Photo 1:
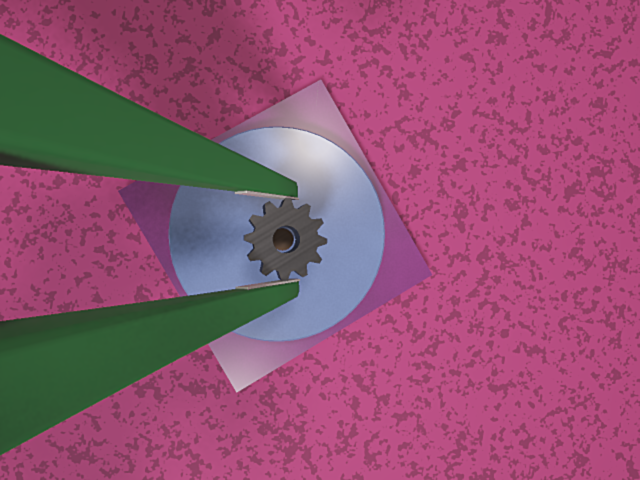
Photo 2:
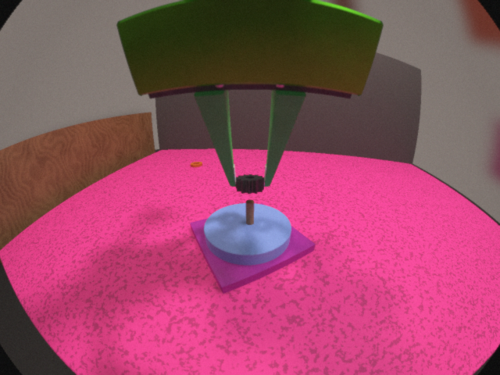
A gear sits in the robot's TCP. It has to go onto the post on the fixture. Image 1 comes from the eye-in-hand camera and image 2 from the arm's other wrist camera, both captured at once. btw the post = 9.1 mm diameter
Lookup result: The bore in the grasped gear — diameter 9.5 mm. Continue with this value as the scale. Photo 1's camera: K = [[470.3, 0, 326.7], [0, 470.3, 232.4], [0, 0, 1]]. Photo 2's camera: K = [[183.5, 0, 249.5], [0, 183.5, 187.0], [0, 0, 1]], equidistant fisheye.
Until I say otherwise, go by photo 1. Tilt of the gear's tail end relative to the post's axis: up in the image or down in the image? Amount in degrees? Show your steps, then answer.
Leading end at (282, 239)
10 mm back along its center line: (285, 239)
If it were straight, that would be at (282, 239)
The difference has a component of 0.1 px up in the image
At about 2.87 px/mm, that's 0.1 / 2.87 = 0.0 mm
Its tail end leans asin(0.0 / 10) = 0° that way
So: 0°
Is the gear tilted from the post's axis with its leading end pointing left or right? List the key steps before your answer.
Leading end at (282, 239)
10 mm back along its center line: (285, 239)
If it were straight, that would be at (282, 239)
The difference has a component of 3.2 px right
At about 2.89 px/mm, that's 3.2 / 2.89 = 1.1 mm
Its tail end leans asin(1.1 / 10) = 6° that way, so its leading end points left
So: Left
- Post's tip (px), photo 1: (282, 239)
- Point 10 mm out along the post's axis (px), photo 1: (282, 239)
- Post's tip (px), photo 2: (249, 201)
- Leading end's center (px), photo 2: (250, 189)
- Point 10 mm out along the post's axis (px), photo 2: (249, 193)
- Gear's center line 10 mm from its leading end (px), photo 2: (249, 180)
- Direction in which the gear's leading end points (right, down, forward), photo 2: [0.00, 0.95, 0.30]
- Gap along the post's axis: 13.8 mm
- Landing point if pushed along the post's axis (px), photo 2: (250, 201)
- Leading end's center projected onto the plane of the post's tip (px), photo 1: (282, 239)
